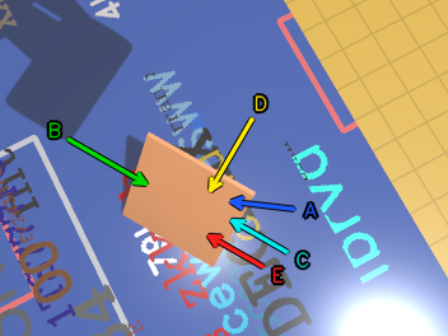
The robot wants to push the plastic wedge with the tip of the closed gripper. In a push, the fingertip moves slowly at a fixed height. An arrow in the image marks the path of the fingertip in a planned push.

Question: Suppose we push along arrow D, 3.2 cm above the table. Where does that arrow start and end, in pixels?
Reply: From (251, 119) to (210, 189)

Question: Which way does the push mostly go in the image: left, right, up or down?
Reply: down

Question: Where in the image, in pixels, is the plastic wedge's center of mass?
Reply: (190, 196)

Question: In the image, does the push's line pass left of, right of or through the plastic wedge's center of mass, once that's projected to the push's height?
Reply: Right of it

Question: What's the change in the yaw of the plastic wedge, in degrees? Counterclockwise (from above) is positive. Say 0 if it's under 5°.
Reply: -17
